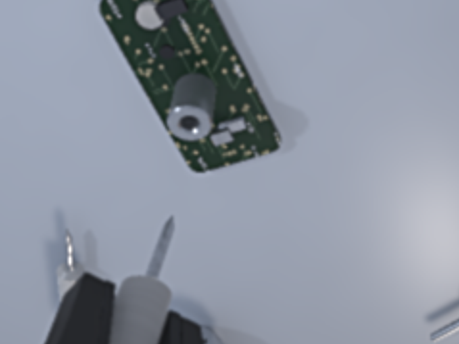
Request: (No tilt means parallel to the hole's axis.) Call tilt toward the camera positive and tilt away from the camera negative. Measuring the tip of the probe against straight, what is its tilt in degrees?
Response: -3°
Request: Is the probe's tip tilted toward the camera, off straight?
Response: No.
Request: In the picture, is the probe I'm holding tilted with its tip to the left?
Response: No
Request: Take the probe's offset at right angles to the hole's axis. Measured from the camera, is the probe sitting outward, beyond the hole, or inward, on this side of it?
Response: Inward
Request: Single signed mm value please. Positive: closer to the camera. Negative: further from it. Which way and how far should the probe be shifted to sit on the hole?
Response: -2.2
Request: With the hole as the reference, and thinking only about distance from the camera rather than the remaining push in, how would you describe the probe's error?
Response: Closer to the camera than the target
